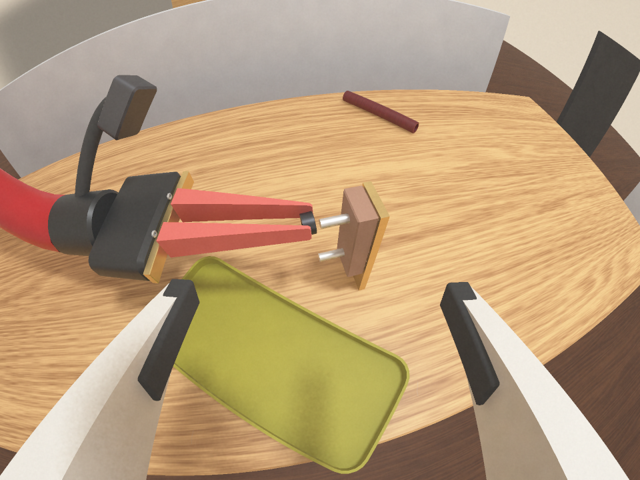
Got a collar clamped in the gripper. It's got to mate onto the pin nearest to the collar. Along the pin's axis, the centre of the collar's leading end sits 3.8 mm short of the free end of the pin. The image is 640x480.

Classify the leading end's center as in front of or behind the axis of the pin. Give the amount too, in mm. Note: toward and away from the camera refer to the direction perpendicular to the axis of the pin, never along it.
Hard to tell from this view: somewhere between 5.0 mm in front and 11.0 mm behind. A closer look or another angle would help.
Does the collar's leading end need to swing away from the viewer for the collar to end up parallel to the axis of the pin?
Yes
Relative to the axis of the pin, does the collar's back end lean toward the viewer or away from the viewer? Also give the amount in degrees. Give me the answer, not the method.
Away, 3.9 deg
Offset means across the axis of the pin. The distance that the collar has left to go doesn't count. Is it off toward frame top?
Yes
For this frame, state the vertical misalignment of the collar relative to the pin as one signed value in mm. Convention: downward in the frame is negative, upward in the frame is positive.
+2.0 mm
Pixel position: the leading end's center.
(314, 222)
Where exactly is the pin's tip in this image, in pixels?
(320, 224)
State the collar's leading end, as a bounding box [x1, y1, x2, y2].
[311, 210, 317, 233]
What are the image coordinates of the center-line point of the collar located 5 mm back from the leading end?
(306, 224)
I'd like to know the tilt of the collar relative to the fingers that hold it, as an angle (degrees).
16.9 deg
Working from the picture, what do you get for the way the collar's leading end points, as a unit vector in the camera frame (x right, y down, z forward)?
[0.97, -0.23, 0.08]
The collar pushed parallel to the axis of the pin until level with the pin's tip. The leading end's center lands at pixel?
(319, 221)
